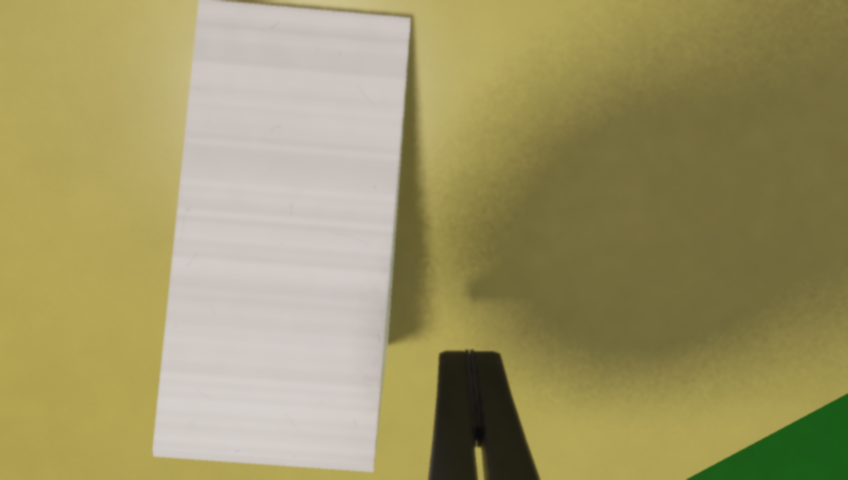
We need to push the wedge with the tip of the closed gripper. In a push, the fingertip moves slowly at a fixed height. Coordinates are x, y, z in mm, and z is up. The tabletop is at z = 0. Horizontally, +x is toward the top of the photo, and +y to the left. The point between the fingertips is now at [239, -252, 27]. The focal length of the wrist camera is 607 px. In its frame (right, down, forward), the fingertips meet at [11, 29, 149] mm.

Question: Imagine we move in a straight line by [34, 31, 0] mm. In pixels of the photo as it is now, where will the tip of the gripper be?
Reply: [335, 232]

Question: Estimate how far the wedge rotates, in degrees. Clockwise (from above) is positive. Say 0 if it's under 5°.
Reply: -26

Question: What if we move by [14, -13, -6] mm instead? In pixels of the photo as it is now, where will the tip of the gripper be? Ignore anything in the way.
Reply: [522, 296]

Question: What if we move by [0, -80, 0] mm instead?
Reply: [795, 360]

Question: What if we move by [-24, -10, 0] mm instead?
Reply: [503, 433]
